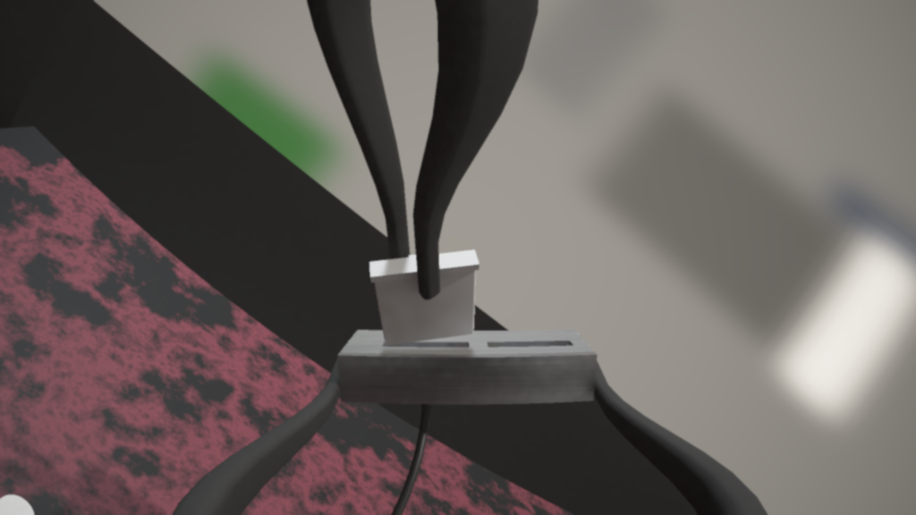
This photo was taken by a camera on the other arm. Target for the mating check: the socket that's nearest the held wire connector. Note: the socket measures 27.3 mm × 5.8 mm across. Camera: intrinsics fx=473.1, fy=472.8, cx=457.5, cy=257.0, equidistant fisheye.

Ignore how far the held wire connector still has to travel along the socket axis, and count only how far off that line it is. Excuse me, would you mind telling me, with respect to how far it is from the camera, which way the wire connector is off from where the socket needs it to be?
Too near the camera

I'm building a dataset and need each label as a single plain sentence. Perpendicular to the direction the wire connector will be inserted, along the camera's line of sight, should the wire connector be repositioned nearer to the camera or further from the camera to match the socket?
It should be repositioned further from the camera.

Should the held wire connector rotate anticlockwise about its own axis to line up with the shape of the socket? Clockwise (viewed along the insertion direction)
no

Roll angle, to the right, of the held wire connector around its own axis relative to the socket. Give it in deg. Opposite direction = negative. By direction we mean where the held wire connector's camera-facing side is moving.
10

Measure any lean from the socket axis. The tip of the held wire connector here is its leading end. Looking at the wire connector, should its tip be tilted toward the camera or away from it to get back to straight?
toward

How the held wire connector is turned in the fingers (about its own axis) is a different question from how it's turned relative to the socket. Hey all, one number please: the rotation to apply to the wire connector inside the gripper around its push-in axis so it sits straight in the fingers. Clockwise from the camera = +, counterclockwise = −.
-28°

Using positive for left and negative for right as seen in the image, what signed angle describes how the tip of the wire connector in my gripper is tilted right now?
-2°

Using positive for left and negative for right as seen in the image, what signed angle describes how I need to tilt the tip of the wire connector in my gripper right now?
2°
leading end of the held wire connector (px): (428, 333)
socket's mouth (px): (425, 344)
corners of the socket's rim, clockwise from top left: (384, 341), (468, 342), (469, 347), (381, 346)
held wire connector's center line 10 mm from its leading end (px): (427, 311)
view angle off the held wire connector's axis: 40°
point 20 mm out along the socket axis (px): (424, 282)
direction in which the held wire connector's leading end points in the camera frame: [0.00, 0.76, 0.65]
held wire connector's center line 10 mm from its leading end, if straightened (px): (428, 301)
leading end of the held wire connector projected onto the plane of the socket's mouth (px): (428, 348)
